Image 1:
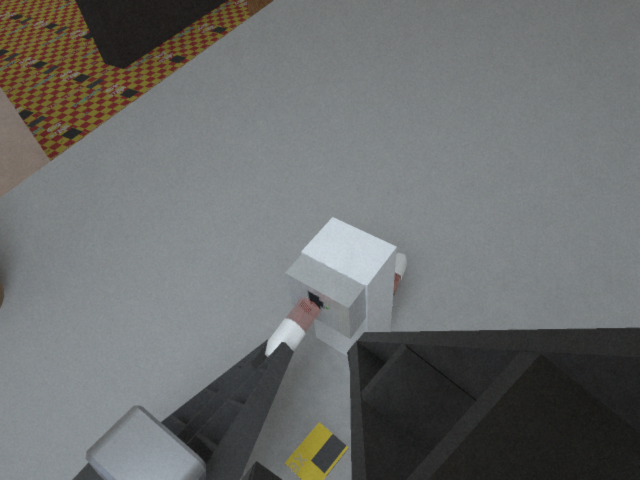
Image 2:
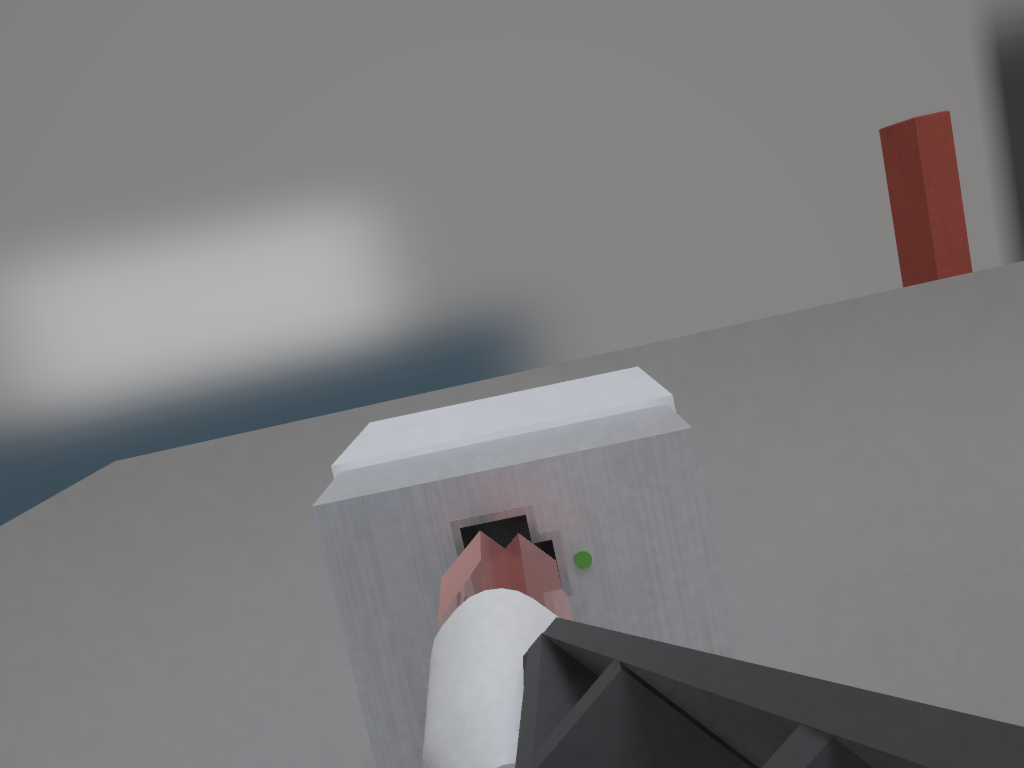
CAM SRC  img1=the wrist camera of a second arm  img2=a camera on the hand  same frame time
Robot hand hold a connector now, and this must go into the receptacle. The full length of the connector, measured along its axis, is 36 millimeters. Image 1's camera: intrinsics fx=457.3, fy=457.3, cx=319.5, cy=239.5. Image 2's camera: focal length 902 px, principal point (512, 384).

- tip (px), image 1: (311, 304)
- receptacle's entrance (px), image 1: (314, 300)
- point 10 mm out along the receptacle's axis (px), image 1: (303, 313)
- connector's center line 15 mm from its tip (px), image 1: (295, 326)
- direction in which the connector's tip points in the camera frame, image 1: [0.55, -0.71, 0.44]
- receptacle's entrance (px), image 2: (504, 574)
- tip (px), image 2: (504, 584)
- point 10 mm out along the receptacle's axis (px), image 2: (503, 610)
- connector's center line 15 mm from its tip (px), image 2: (510, 656)
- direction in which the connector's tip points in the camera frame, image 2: [-0.05, -0.21, 0.98]
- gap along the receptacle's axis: 3.0 mm
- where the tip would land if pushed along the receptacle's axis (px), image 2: (504, 574)
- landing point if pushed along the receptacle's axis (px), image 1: (314, 300)

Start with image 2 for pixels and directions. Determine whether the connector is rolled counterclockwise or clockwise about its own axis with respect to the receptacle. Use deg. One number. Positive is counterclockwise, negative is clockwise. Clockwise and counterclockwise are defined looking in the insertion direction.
40

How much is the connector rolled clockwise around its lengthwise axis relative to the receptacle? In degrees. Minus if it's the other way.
-40

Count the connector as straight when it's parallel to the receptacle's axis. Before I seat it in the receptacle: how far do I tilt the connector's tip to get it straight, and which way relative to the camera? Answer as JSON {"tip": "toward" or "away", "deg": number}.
{"tip": "away", "deg": 4}

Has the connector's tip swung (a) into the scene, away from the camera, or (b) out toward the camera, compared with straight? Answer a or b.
b

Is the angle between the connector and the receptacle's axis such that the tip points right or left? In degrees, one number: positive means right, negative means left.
-3

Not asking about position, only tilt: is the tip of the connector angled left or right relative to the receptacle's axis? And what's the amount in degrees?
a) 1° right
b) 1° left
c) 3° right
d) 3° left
d

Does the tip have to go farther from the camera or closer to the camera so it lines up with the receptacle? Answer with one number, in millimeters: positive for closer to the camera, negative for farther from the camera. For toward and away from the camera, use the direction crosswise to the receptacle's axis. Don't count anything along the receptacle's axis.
0.0

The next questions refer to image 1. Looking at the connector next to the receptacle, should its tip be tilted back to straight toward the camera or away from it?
Its tip should be tilted back away from the camera.

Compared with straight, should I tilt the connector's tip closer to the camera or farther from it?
Farther from the camera.
